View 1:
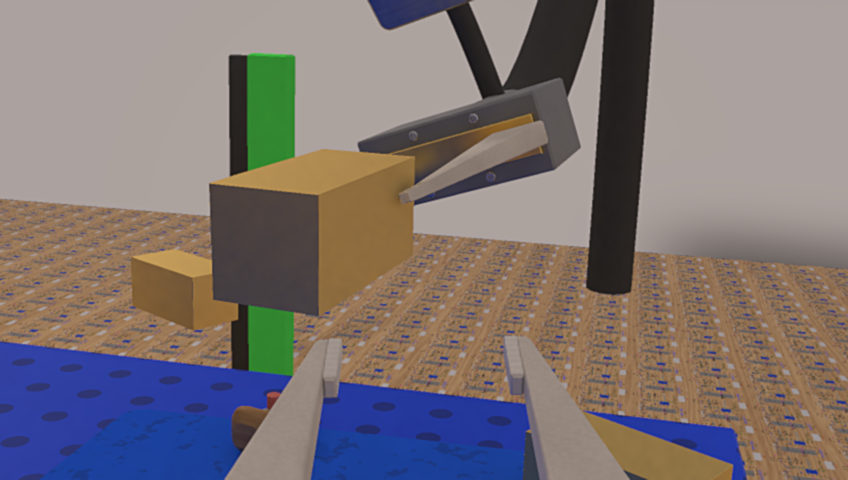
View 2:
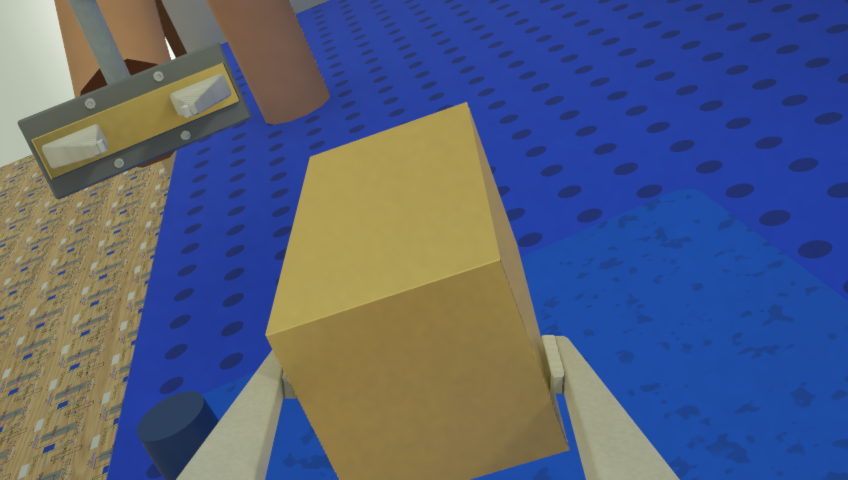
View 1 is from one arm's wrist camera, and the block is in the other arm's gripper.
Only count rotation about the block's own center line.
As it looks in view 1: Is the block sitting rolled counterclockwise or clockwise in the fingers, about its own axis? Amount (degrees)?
Clockwise, 19 degrees

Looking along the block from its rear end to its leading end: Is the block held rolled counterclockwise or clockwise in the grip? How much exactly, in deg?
Counterclockwise, 19 degrees

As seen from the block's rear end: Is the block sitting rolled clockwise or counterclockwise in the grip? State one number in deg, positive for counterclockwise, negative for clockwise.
+19

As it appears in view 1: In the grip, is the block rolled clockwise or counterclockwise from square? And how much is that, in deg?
Clockwise, 19 degrees
